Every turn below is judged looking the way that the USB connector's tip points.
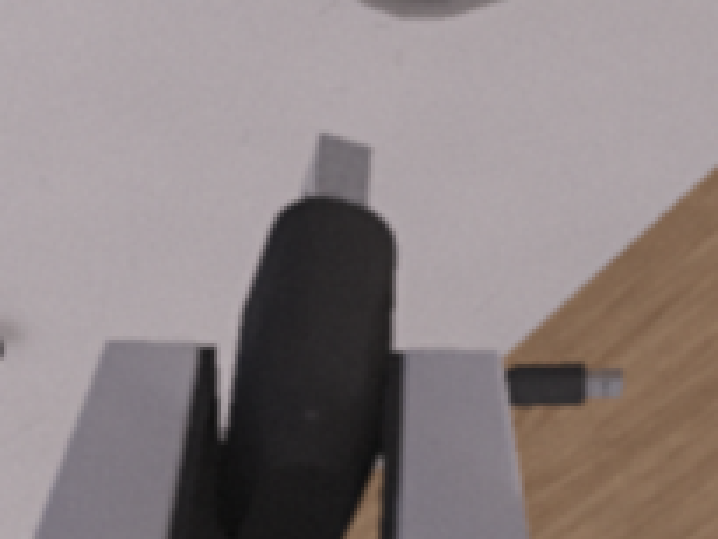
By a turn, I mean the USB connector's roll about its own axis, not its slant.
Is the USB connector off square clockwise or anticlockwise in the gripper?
Clockwise
